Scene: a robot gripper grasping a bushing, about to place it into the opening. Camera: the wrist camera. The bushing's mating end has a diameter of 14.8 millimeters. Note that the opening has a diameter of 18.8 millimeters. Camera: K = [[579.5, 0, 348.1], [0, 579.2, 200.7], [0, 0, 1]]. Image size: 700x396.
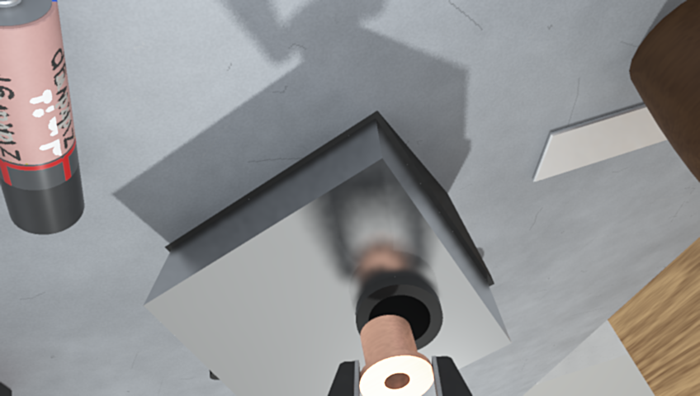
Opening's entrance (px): (399, 320)
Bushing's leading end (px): (385, 333)
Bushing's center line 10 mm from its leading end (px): (392, 360)
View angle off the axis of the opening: 39°
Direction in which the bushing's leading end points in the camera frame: [-0.13, -0.57, 0.81]
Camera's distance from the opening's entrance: 17.9 cm
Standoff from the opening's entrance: 7.4 mm
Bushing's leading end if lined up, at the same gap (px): (401, 336)
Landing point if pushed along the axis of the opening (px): (383, 317)

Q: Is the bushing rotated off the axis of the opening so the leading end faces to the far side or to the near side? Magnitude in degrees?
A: 9° to the near side

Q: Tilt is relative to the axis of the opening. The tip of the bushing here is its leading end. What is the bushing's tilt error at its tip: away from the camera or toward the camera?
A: The tip is off by 9° toward the camera.

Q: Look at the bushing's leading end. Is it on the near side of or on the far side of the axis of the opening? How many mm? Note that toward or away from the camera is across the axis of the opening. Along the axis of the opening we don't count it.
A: 1.9 mm to the near side

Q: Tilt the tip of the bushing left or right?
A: Right

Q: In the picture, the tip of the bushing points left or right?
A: left

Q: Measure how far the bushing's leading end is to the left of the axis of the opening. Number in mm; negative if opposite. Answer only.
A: 4.5

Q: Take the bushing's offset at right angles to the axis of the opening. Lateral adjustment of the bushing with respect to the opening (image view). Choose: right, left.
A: Right
